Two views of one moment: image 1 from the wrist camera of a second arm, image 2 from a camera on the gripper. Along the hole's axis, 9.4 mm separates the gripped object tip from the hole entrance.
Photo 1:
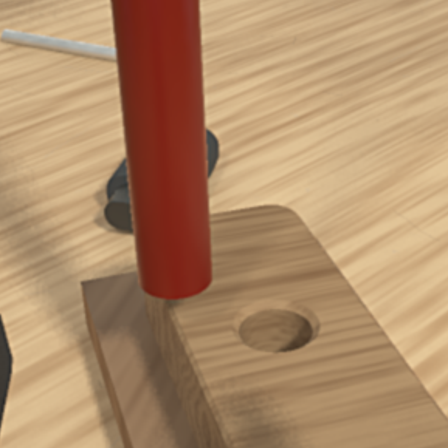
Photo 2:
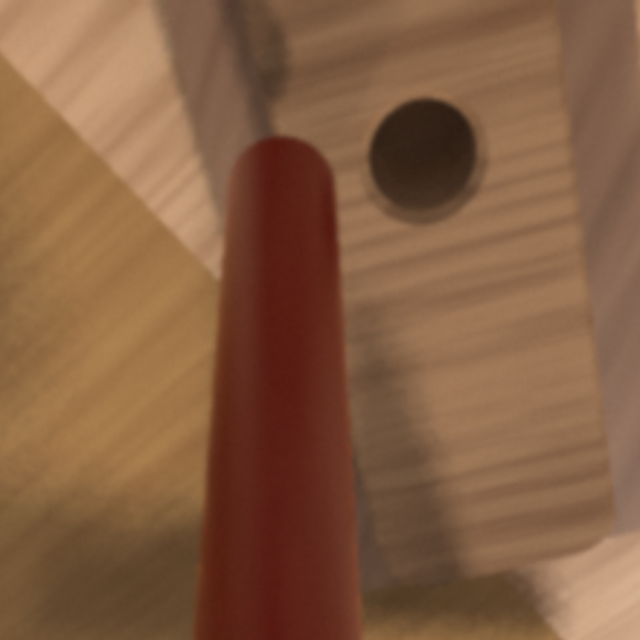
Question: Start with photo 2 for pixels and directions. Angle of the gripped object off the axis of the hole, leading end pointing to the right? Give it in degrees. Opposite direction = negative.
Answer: 0
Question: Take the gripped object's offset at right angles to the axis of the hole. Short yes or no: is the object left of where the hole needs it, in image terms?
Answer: Yes
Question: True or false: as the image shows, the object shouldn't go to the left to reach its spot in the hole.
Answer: True
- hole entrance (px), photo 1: [275, 325]
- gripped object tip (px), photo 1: [175, 278]
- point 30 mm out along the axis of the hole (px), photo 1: [276, 153]
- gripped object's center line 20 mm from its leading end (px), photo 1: [166, 159]
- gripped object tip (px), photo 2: [281, 193]
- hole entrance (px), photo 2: [423, 159]
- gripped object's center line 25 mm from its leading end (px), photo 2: [280, 302]
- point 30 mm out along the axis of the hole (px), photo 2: [445, 285]
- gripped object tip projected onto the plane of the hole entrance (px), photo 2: [281, 157]
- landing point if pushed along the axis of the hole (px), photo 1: [179, 328]
